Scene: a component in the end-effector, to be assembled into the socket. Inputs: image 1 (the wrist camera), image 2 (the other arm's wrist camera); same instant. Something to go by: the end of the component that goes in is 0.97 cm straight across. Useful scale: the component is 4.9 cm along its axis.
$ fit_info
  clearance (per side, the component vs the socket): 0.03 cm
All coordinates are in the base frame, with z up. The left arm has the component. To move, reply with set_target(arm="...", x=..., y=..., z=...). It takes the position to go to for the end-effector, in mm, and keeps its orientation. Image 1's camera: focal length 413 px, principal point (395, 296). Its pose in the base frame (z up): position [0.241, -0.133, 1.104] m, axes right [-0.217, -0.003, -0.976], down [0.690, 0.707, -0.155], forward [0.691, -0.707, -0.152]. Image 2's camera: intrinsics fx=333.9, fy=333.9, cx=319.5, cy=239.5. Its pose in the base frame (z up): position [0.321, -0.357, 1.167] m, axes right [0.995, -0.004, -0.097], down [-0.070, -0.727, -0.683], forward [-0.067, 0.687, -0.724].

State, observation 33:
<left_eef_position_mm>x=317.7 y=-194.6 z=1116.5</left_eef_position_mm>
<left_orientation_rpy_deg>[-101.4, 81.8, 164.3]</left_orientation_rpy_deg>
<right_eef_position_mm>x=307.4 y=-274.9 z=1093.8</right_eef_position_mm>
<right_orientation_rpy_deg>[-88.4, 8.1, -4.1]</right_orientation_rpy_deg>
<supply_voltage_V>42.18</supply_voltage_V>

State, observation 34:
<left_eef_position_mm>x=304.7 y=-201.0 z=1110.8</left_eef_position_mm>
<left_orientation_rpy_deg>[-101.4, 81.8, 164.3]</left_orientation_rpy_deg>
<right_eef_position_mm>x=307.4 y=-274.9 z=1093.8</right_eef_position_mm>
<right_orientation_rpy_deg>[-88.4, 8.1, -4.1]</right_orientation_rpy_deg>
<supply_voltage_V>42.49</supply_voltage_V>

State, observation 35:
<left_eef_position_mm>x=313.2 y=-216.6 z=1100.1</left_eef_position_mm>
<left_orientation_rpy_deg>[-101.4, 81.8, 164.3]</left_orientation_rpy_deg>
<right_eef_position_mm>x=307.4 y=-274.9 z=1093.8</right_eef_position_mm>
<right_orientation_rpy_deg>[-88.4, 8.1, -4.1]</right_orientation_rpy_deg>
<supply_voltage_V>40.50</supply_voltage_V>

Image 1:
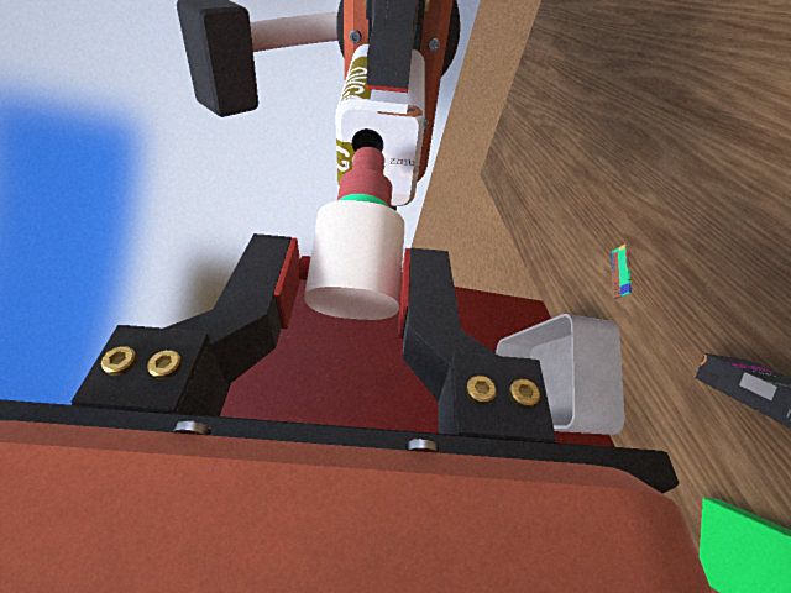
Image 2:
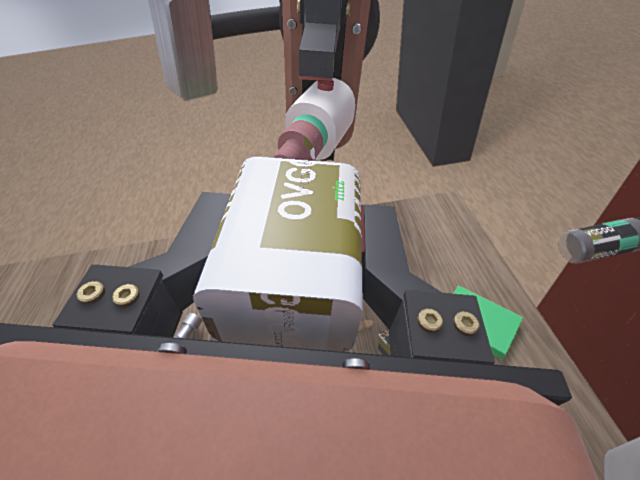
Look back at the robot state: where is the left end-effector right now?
x=313.2 y=-216.6 z=1100.1

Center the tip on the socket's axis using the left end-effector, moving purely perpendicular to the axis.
set_target(arm="left", x=315.1, y=-216.8, z=1101.4)
